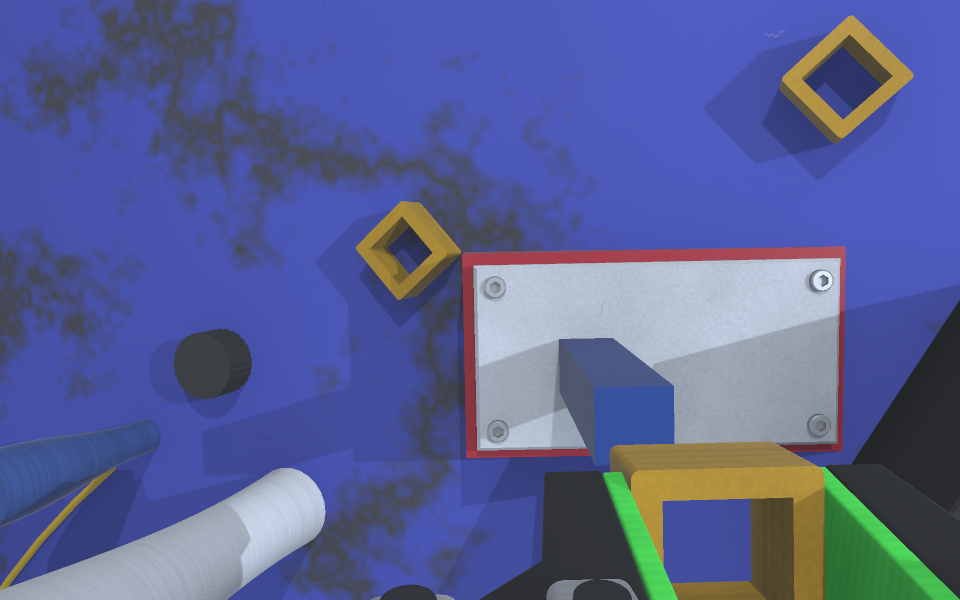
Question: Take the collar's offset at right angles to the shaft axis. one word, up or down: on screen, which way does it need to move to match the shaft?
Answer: up
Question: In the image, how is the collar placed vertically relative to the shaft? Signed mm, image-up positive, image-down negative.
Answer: -3.2 mm
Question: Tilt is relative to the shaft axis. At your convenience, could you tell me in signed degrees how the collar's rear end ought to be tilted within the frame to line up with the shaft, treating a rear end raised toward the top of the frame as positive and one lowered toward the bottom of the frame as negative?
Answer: -3°
